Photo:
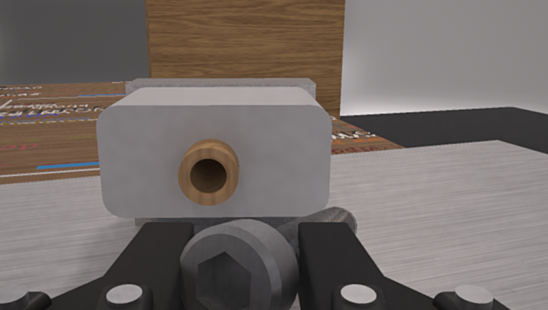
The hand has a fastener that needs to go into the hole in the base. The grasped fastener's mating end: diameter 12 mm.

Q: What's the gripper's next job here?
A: Swing the fastener's tail end 23° right and 19° farther from the camera, pivoting on its leading end. Shift the fastener 38 mm left and 13 mm closer to the camera. Then push it straight in.
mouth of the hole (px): [208, 177]
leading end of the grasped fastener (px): [337, 226]
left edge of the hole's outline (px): [189, 179]
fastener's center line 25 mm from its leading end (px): [312, 239]
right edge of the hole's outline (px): [226, 174]
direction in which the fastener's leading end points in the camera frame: [0.41, 0.02, 0.91]
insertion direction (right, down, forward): [-0.02, -0.26, 0.97]
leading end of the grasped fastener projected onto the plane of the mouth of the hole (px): [324, 198]
